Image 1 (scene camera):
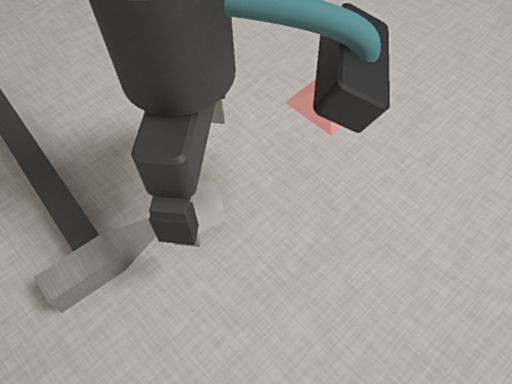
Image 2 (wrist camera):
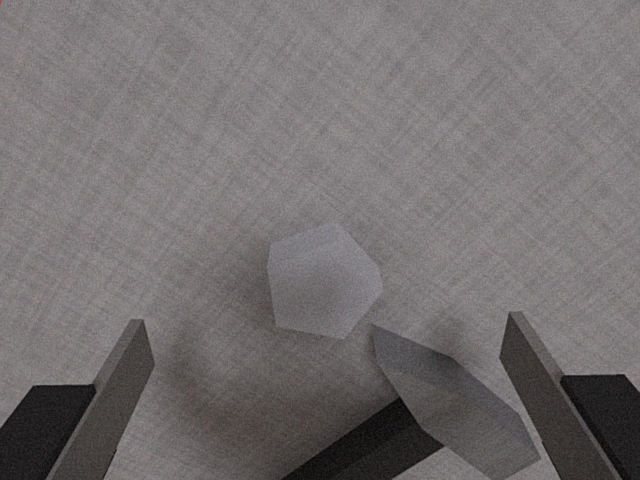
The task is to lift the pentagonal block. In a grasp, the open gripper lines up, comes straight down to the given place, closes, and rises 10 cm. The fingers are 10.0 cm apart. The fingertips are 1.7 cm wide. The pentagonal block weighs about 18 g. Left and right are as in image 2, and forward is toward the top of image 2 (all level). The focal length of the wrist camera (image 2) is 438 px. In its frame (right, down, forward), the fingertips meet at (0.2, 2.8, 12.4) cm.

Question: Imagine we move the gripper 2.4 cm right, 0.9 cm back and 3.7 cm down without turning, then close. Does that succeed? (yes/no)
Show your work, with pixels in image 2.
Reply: Open fingertips: (253, 291) and (525, 285)
Their height above the table: 1.3 cm
Way in: clear.
The fingers overlap it by 0.4 cm from their tips.
Width at the pads: 4.0 cm
Once gripped, the pads press on it head-on.
Weight: about 18 g
Center of mass: (321, 281), 0.1 cm horizontally from the middle of where it's gripped
The pads can hold that.
Answer: yes
